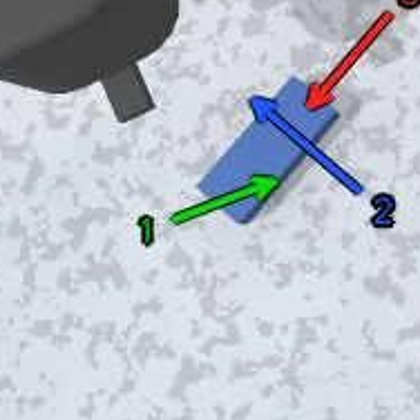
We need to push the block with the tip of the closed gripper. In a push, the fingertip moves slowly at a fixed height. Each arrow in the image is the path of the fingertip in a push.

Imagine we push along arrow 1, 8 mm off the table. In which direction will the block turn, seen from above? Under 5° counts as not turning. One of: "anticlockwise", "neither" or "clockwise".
anticlockwise
